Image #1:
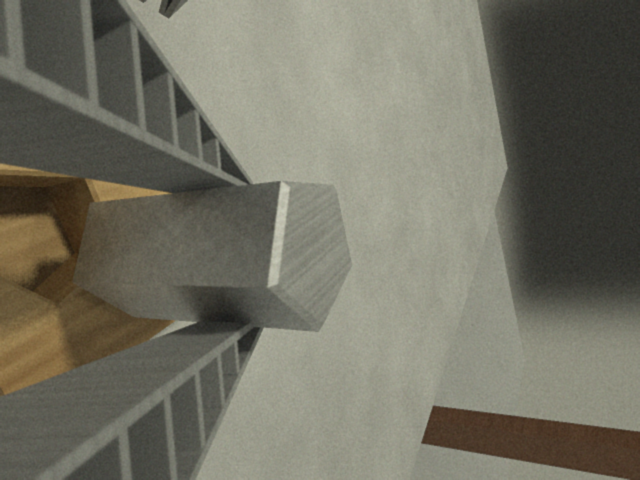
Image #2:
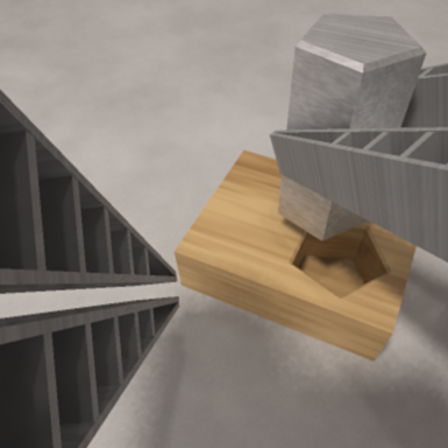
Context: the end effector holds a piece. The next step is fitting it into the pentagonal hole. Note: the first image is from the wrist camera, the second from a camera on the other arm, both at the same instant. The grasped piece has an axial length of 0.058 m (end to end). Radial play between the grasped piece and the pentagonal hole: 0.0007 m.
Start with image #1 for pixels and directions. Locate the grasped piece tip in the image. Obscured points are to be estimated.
(126,254)
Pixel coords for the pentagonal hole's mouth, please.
(52,233)
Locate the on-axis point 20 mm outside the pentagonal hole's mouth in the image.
(101,226)
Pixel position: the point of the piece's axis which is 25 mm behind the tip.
(195,252)
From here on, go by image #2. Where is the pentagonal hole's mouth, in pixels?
(339,254)
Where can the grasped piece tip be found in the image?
(321,209)
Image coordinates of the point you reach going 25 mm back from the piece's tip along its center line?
(334,150)
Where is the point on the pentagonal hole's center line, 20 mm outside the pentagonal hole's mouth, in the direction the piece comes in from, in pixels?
(352,215)
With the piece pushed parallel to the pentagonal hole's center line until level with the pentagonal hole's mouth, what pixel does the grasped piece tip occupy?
(318,223)
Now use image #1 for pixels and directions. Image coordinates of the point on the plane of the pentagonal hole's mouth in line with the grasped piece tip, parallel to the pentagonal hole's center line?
(109,255)
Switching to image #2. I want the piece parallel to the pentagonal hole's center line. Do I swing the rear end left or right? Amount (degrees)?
right, 1°
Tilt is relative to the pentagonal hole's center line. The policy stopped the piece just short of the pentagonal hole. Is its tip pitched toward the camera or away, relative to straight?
Its tip is pitched toward the camera.
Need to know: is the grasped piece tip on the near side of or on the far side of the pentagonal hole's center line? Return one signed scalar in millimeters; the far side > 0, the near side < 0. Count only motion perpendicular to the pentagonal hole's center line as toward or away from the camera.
12.0
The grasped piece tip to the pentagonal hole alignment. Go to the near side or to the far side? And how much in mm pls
near side, 12.0 mm
